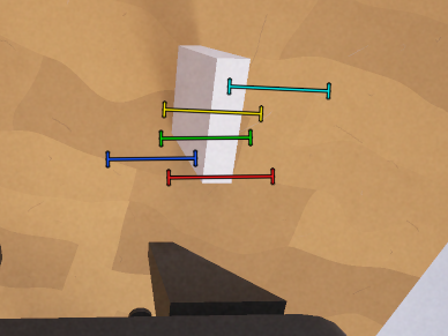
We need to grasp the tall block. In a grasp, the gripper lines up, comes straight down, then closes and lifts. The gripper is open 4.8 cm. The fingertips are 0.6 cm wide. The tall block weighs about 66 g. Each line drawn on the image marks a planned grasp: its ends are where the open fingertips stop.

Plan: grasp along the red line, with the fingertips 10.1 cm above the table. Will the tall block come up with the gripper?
No
